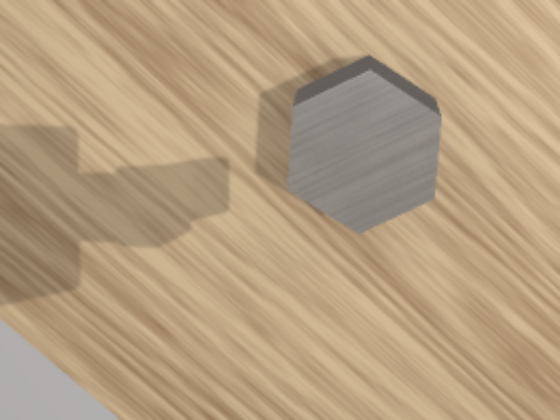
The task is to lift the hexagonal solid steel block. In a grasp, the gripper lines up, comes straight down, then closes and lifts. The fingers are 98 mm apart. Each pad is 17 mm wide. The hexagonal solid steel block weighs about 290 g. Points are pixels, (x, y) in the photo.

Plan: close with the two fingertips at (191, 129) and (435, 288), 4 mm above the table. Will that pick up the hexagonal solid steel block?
No
